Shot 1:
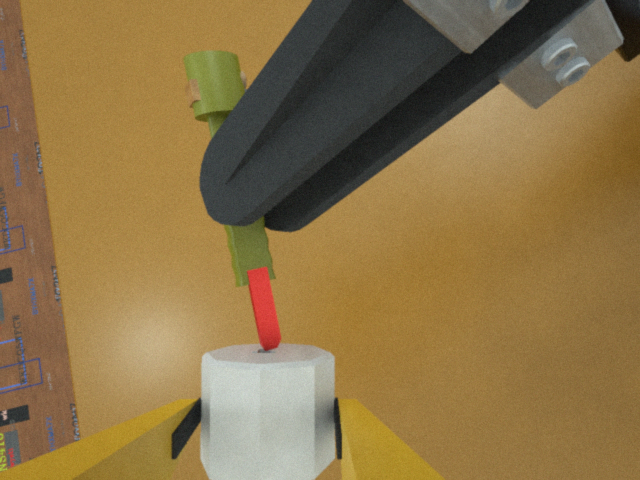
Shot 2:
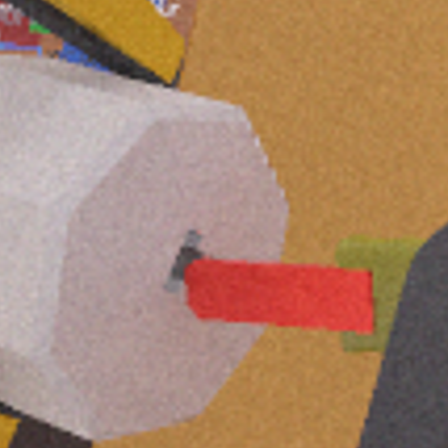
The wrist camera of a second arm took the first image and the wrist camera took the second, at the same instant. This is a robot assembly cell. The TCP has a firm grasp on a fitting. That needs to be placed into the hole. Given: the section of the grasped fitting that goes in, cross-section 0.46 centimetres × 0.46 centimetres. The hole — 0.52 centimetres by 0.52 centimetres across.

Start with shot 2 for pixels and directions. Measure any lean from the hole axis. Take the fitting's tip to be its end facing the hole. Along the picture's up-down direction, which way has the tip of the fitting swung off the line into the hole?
Downward
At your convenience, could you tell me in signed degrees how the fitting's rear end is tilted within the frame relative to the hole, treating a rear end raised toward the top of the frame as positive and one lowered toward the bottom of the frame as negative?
+12°
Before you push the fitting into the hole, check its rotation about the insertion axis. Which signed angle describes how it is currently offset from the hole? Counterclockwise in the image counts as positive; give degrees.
+29°
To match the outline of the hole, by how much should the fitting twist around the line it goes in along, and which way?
Clockwise, 29°.
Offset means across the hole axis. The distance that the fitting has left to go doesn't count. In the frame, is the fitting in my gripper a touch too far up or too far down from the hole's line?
down
